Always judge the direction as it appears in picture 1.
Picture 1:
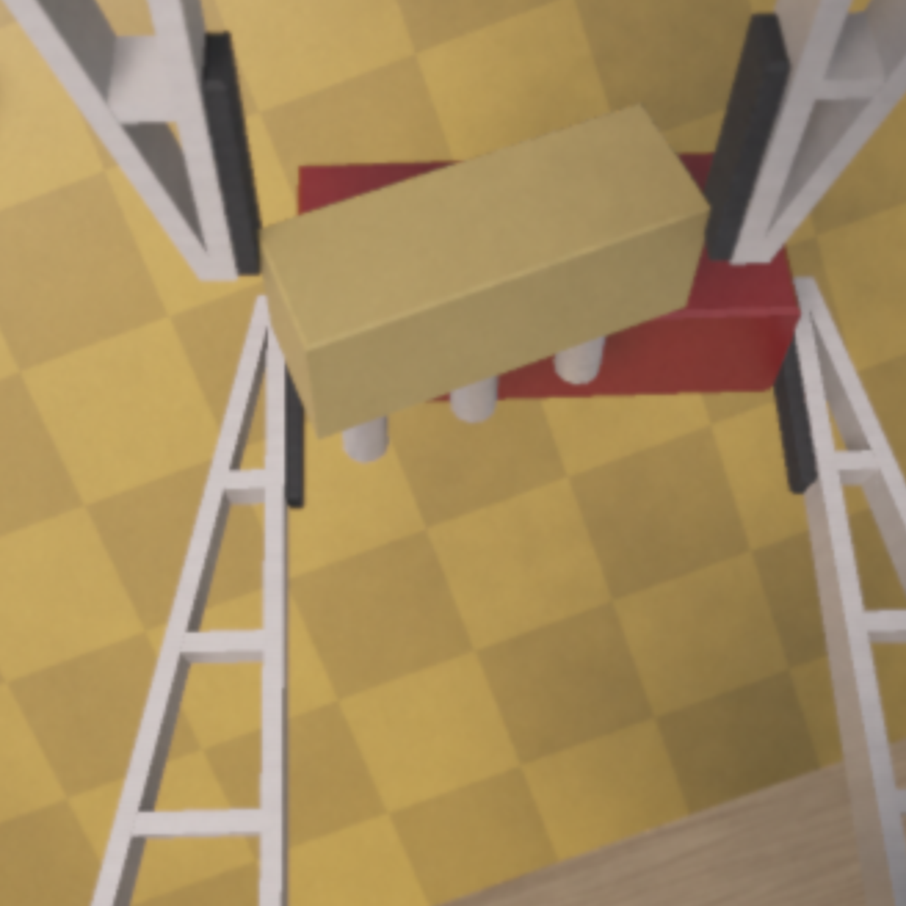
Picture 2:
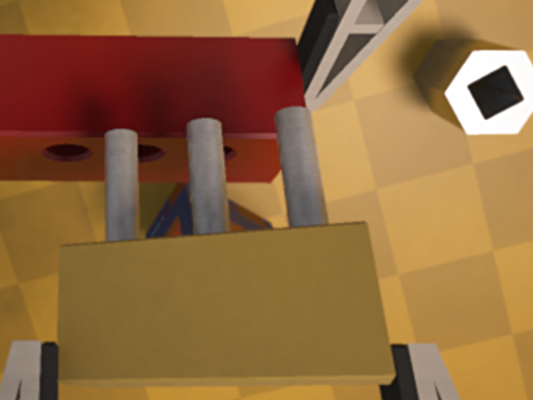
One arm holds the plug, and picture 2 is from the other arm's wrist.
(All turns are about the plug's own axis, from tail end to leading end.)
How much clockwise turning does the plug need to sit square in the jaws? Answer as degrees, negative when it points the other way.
+20
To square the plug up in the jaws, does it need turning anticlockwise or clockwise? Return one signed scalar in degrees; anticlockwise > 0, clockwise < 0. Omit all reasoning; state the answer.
-20
